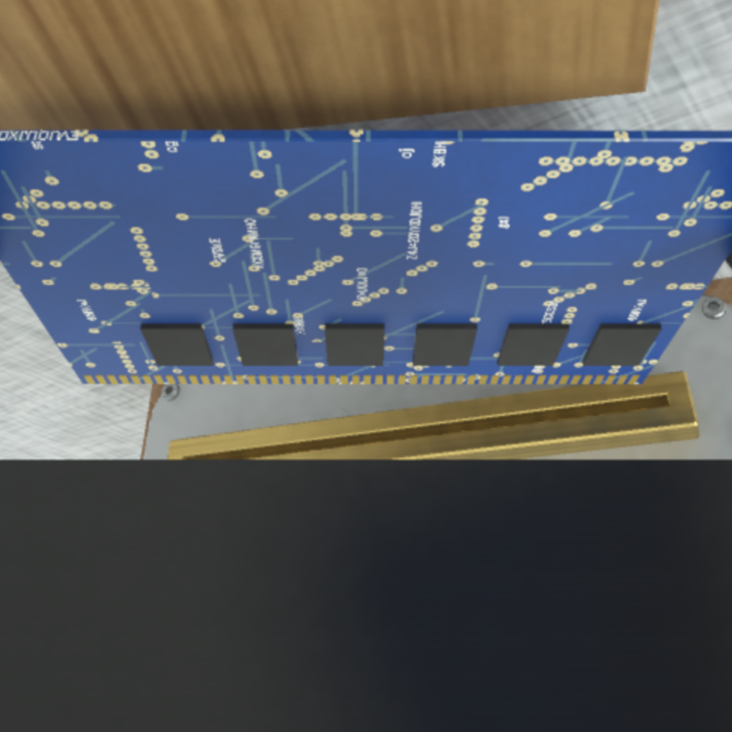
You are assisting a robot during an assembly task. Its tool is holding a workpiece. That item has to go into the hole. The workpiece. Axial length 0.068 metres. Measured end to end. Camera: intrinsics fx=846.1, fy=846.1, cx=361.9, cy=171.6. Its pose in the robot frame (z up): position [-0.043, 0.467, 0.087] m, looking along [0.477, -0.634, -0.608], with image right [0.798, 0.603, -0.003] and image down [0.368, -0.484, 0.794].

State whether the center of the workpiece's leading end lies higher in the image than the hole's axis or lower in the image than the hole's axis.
higher

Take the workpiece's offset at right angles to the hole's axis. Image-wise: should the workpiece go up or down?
Down

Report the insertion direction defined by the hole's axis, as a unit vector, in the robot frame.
[0.84, -0.54, 0.00]

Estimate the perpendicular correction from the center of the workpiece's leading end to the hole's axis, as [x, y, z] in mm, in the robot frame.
[0.3, 0.5, 1.5]

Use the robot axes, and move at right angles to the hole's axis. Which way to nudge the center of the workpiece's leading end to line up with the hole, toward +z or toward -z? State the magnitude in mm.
+z, 2 mm

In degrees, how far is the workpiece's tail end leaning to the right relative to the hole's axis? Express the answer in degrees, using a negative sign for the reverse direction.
20

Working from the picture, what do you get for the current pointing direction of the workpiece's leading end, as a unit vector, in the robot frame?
[0.60, -0.80, -0.01]

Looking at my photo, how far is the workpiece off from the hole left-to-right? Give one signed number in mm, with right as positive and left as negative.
-1 mm

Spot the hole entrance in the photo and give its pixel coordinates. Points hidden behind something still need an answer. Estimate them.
(405, 432)

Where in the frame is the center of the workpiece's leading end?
(362, 380)

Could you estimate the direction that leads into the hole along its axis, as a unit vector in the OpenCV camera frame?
[0.34, 0.57, 0.75]

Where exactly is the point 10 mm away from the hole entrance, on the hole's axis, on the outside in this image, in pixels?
(389, 414)

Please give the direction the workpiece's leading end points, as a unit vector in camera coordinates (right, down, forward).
[0.00, 0.60, 0.80]

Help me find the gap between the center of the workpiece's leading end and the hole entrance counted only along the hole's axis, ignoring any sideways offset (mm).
23 mm

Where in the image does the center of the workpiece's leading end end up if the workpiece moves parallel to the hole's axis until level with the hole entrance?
(402, 425)
